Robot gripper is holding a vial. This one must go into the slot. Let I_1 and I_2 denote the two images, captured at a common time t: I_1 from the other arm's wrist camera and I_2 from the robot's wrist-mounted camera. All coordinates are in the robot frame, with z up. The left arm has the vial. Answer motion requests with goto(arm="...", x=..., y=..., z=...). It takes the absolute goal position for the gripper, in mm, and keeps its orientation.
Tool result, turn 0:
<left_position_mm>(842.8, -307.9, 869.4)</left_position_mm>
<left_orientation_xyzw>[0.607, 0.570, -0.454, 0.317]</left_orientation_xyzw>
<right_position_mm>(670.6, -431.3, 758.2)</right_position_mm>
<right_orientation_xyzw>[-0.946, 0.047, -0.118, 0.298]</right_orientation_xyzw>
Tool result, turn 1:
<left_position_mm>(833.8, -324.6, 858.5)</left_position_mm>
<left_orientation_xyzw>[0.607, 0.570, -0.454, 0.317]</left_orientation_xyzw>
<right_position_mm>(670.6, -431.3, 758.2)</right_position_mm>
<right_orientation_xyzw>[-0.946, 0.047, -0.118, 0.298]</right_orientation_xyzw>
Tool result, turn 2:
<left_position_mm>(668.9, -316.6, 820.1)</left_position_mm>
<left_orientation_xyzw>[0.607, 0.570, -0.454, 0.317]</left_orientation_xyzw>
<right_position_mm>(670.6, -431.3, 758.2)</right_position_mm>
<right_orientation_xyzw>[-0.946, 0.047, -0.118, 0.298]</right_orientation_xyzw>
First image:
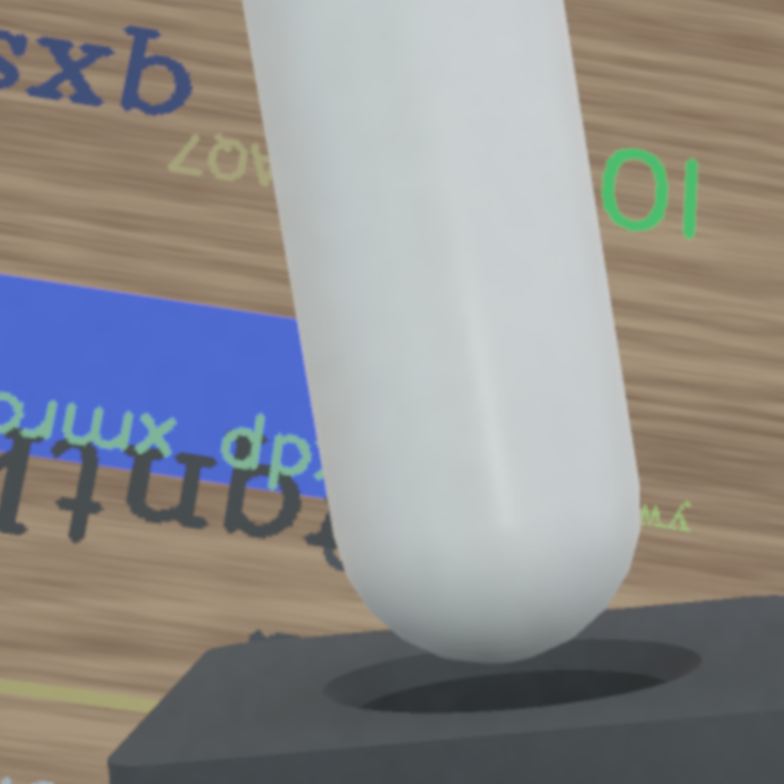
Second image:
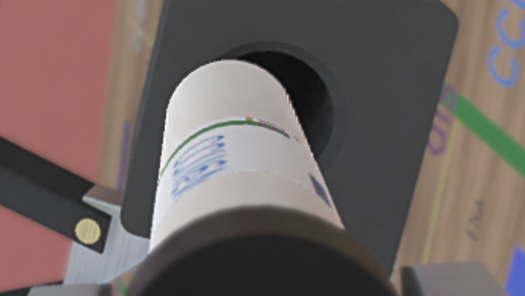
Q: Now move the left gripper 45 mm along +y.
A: goto(arm="left", x=668.9, y=-271.6, z=820.1)

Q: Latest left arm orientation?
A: [0.607, 0.570, -0.454, 0.317]
